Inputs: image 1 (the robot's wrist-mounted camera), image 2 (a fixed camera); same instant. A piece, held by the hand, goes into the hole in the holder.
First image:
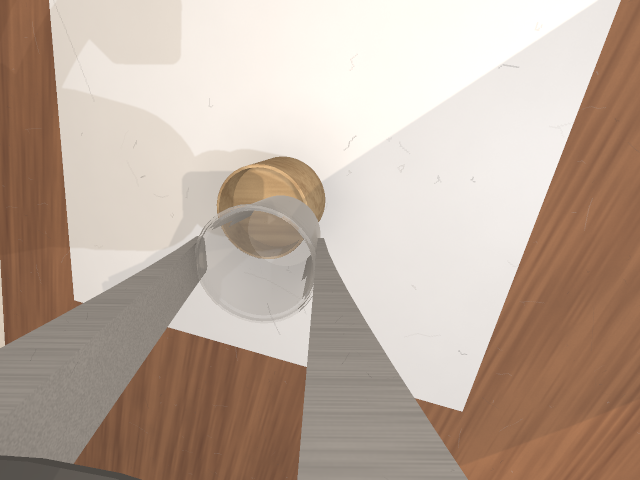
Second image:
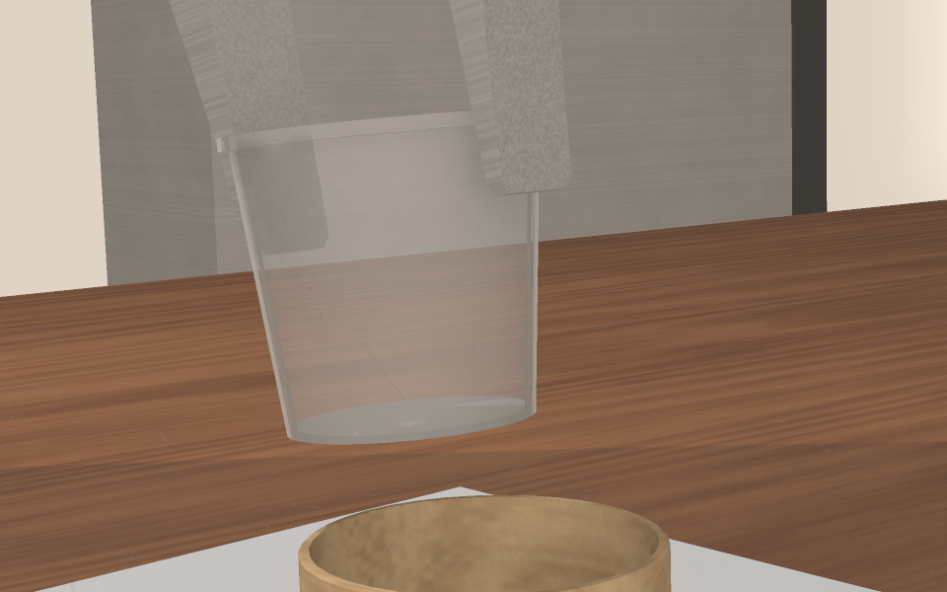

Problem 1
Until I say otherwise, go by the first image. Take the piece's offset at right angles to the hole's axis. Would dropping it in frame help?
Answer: No
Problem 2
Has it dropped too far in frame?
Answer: Yes
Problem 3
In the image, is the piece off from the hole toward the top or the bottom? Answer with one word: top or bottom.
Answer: bottom
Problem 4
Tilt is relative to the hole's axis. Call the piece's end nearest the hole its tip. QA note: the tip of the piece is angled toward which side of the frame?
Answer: Left
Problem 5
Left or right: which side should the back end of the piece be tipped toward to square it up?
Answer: Left
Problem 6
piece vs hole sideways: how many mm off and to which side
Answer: 16.9 mm, right
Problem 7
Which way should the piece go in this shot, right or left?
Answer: It should go left.
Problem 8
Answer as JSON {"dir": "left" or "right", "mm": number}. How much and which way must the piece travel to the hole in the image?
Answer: {"dir": "left", "mm": 16.9}
